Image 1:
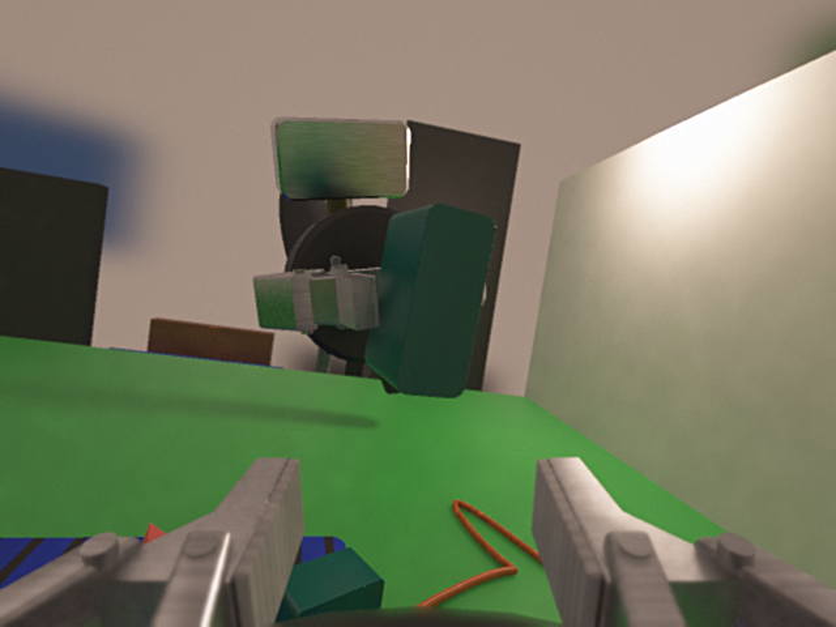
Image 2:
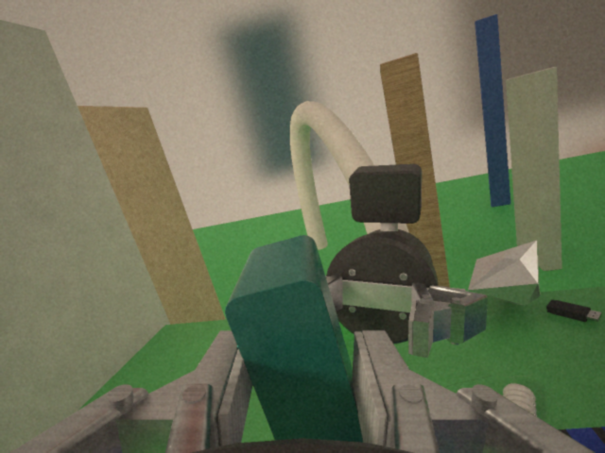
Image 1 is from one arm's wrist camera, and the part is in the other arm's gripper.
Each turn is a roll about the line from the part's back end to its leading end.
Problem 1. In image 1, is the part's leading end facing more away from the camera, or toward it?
Toward

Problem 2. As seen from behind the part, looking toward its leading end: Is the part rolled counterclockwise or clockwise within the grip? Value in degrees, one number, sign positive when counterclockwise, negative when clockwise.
16
